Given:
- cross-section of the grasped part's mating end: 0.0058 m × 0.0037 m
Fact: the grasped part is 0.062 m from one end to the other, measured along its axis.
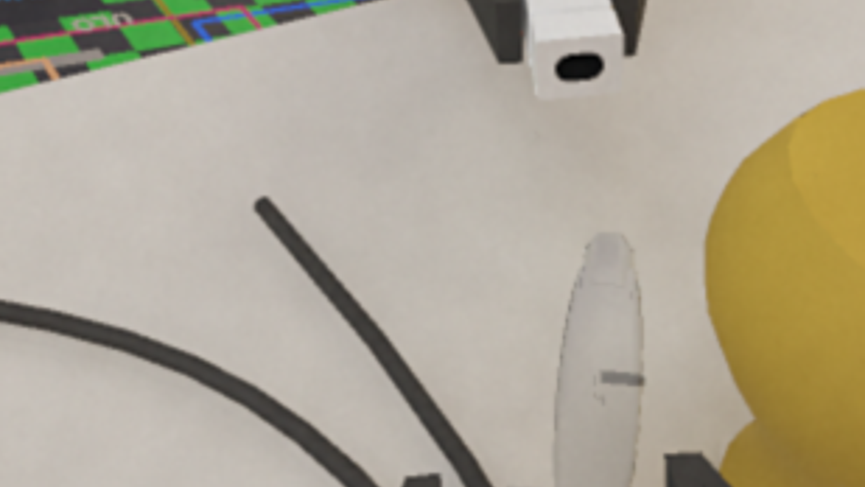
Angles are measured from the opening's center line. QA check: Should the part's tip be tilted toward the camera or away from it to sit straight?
The tip should be tilted 6° away from the camera.
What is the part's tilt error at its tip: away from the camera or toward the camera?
The tip is off by 6° toward the camera.
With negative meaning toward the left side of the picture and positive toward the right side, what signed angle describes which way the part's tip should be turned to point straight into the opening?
-14°
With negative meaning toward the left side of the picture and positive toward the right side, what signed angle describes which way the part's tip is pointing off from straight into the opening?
+14°
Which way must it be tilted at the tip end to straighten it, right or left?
left
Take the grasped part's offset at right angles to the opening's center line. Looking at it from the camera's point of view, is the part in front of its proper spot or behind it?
behind
